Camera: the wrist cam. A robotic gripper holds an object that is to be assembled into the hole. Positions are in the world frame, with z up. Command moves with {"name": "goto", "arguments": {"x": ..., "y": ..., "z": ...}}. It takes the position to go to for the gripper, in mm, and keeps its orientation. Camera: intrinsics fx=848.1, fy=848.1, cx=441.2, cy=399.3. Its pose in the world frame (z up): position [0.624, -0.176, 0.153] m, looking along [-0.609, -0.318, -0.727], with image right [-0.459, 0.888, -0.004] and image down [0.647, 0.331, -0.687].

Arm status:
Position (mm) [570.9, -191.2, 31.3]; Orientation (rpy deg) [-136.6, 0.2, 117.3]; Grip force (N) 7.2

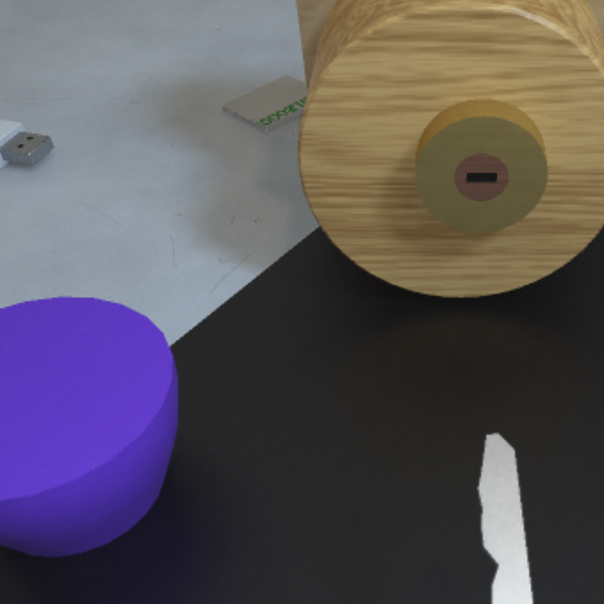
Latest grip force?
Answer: 7.2 N
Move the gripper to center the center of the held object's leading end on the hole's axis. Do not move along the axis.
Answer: {"name": "goto", "arguments": {"x": 570.5, "y": -190.4, "z": 31.0}}
